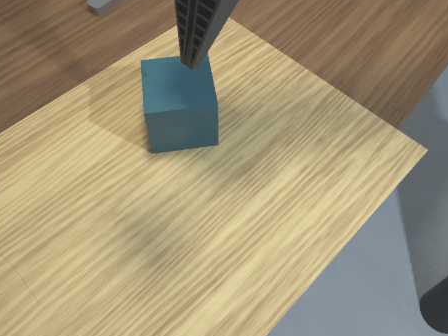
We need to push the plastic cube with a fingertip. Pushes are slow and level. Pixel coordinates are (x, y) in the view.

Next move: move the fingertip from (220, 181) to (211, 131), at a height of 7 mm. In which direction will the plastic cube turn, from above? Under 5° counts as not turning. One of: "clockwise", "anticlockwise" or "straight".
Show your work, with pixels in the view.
In the view, it goes mostly up.
The center of mass is at (180, 103). Projected to the push's height, it's at (181, 118).
The push's line passes right of the center of mass.
Pushing up, right of the center of mass, turns it counterclockwise.
Answer: anticlockwise
